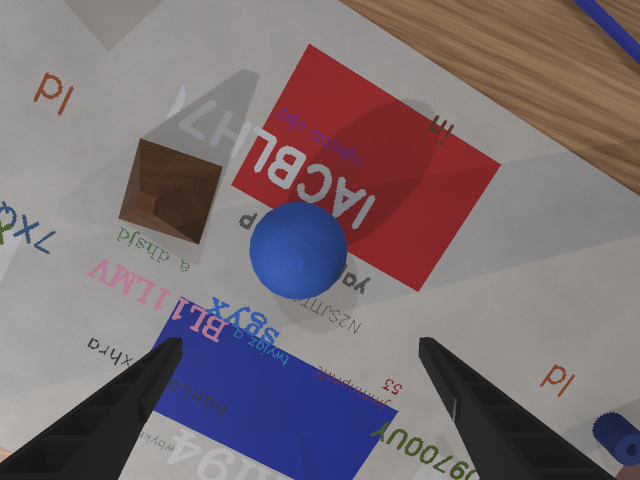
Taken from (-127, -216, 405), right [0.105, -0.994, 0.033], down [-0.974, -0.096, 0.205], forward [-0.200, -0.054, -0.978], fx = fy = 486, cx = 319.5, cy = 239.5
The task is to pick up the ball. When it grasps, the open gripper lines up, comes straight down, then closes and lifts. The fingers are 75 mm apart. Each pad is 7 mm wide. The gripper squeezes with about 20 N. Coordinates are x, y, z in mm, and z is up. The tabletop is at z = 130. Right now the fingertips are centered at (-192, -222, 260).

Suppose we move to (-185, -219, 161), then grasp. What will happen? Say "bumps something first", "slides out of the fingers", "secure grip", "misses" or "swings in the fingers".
secure grip

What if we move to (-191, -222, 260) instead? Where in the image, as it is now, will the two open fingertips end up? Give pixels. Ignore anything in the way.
(182, 344) and (419, 344)

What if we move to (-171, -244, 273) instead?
(252, 306) and (512, 307)

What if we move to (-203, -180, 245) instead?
(69, 348) and (287, 348)

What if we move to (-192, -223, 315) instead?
(121, 459) and (482, 456)

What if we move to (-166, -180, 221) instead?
(97, 231) and (295, 232)

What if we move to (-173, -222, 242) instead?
(198, 276) and (414, 277)

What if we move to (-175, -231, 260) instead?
(213, 298) and (453, 299)
